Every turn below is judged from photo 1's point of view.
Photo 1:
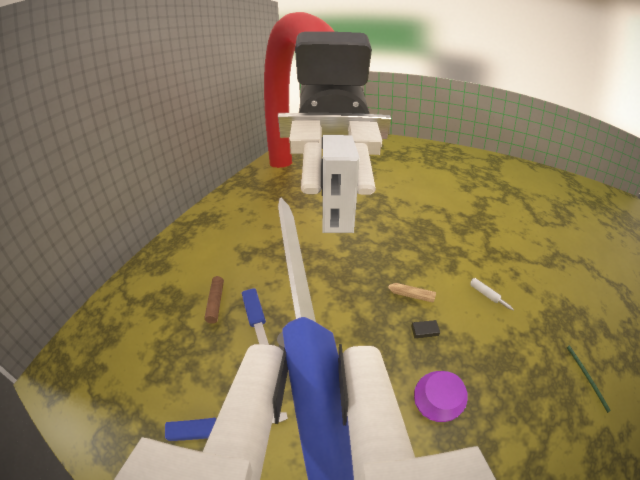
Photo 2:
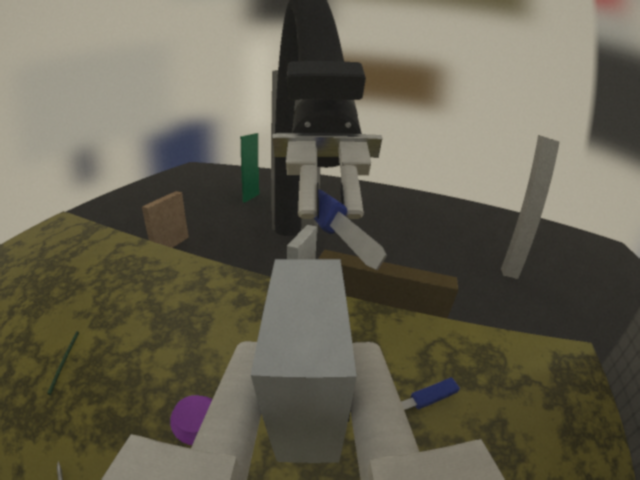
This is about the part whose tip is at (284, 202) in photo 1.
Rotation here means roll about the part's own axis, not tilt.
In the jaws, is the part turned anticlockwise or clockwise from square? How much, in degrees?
31 degrees anticlockwise
